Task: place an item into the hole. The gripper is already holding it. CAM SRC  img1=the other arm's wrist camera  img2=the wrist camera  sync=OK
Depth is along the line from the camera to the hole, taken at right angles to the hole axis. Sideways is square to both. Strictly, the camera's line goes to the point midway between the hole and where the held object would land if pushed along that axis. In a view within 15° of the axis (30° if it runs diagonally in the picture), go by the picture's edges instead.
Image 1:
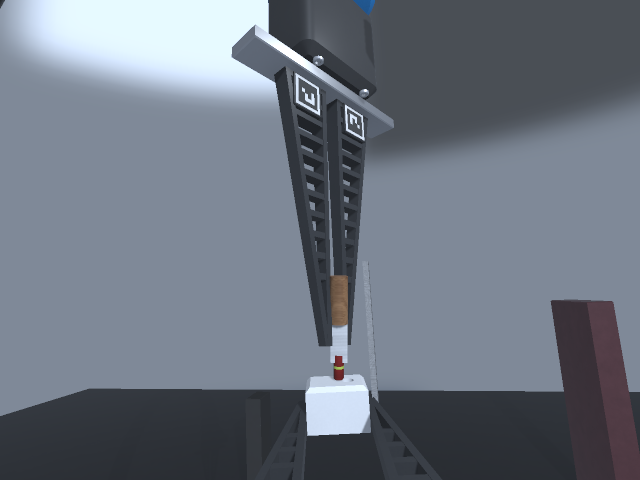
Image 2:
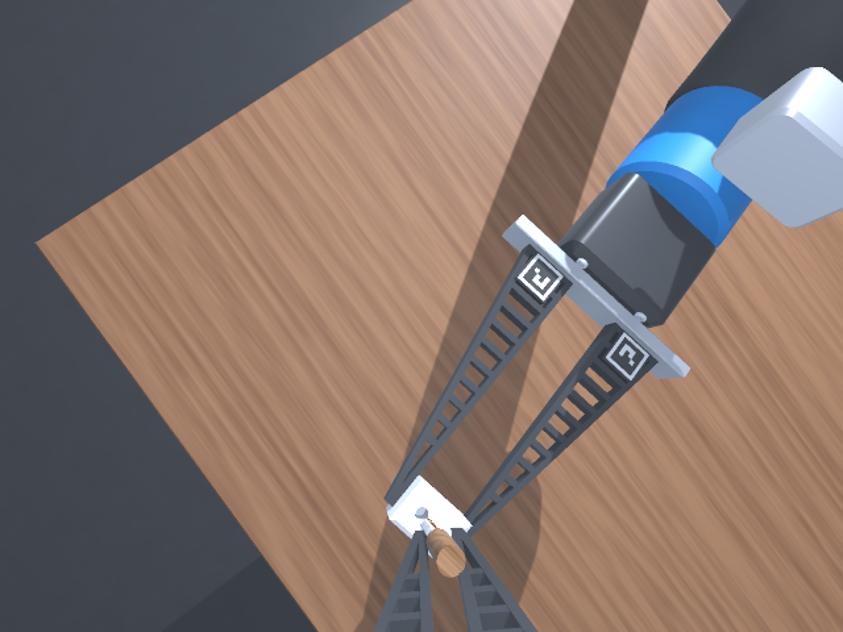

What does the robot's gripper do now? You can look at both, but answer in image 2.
Tilt the item's back end 4.2 degrees further from the camera, pivoting on its tip. Shift the item 4 mm nearer to the camera. Then guide it straight in.
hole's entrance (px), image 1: (347, 380)
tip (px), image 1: (338, 378)
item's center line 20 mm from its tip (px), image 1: (338, 331)
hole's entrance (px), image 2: (421, 514)
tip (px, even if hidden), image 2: (427, 524)
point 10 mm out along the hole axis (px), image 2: (426, 522)
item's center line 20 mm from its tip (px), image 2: (436, 538)
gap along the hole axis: 0 mm
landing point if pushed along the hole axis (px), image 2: (427, 524)
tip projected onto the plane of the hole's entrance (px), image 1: (338, 379)
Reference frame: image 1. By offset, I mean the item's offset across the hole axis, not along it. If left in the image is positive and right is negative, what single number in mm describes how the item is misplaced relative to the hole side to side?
+4 mm
